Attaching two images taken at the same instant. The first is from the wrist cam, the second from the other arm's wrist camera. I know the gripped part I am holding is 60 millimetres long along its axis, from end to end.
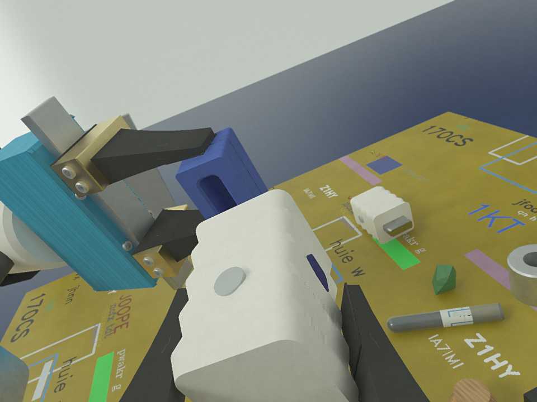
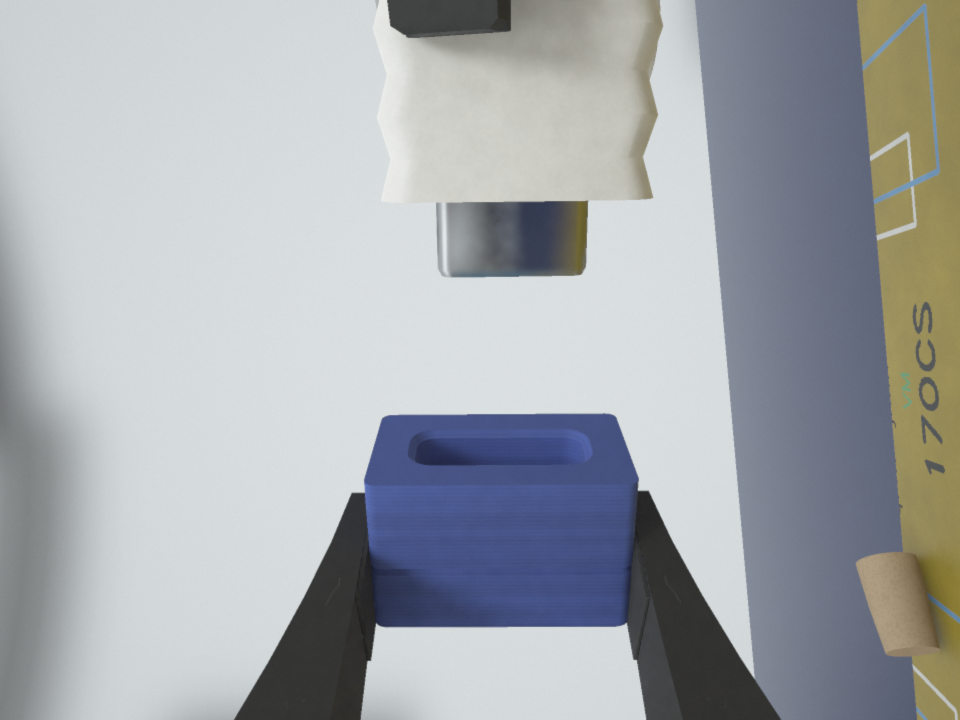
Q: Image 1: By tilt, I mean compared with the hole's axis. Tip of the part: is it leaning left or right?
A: Left.

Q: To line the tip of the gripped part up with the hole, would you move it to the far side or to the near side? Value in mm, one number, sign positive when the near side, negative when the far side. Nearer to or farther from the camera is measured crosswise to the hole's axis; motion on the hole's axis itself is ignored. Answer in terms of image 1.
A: -9

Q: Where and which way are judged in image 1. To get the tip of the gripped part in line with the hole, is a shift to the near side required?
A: No

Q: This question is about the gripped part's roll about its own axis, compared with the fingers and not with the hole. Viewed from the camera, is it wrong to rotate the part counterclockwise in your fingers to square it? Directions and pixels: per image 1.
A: Yes

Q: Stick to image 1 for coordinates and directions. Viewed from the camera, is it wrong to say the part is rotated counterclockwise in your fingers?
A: No

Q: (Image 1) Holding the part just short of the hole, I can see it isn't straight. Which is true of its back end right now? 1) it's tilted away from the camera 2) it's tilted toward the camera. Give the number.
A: 2

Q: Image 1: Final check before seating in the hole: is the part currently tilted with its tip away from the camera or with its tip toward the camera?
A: It is tilted with its tip 3.0° away from the camera.

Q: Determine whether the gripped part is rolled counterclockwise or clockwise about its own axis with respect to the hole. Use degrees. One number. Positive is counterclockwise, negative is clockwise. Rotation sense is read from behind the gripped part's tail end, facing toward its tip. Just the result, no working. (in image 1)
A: 2.3

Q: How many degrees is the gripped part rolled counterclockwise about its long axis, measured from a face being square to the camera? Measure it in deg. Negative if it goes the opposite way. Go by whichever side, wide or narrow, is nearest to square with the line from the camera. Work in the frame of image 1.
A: 27.4

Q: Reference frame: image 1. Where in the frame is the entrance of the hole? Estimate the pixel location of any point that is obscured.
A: (222, 202)

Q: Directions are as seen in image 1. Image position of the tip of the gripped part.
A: (265, 225)

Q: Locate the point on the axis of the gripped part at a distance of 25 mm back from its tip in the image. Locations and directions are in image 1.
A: (267, 280)

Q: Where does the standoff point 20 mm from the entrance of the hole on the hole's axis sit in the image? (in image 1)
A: (213, 237)

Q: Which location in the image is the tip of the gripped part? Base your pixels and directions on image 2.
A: (511, 272)

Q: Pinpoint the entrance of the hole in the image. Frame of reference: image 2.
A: (499, 446)

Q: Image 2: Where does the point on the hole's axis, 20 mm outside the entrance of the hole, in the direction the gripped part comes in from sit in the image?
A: (499, 310)

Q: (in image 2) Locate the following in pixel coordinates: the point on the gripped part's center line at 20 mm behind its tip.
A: (511, 137)

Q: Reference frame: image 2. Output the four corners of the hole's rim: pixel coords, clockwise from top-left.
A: (418, 432), (580, 431), (588, 460), (412, 462)

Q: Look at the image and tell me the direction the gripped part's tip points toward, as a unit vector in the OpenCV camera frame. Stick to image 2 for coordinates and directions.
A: [0.01, 0.96, 0.29]

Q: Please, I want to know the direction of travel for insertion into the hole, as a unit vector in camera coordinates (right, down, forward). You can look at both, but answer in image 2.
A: [0.01, 0.93, 0.37]

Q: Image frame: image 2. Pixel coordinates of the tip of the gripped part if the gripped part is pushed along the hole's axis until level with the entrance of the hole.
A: (510, 390)

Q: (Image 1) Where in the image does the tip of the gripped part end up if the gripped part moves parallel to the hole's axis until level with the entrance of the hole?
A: (269, 190)
